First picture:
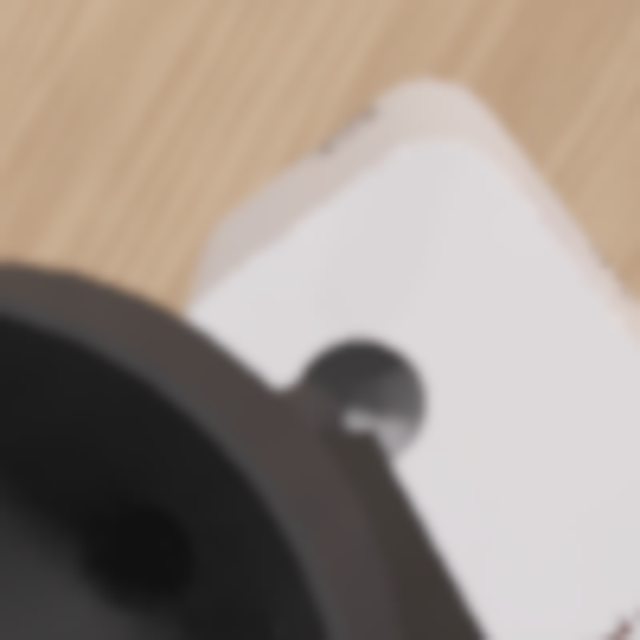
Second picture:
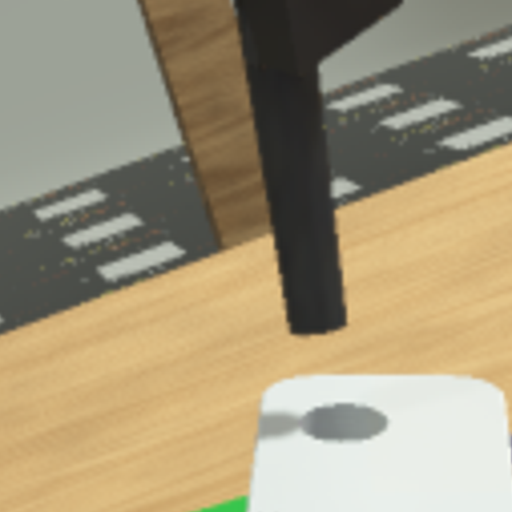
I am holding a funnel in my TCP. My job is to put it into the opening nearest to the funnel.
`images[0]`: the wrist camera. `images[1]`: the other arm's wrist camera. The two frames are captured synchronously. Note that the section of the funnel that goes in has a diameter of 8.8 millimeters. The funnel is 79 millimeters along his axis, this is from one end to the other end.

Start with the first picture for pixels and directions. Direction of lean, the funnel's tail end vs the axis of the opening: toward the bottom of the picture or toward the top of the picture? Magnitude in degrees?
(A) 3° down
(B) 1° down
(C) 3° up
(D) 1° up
C
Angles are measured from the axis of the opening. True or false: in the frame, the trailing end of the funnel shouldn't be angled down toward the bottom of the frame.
False
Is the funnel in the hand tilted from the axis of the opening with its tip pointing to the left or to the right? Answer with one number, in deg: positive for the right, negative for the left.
12
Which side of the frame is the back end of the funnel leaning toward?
Left
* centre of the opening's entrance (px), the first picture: [359, 404]
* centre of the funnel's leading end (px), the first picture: [301, 427]
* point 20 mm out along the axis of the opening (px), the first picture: [359, 472]
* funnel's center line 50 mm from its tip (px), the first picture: [104, 582]
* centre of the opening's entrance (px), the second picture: [343, 422]
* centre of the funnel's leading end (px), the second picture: [318, 328]
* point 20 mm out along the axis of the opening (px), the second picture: [341, 261]
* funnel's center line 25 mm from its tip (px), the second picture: [287, 108]
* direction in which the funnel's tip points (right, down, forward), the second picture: [0.13, 0.91, 0.39]
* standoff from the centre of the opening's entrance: 10.6 mm
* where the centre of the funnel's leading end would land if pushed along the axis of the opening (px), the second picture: [320, 411]
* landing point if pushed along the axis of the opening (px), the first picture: [304, 393]
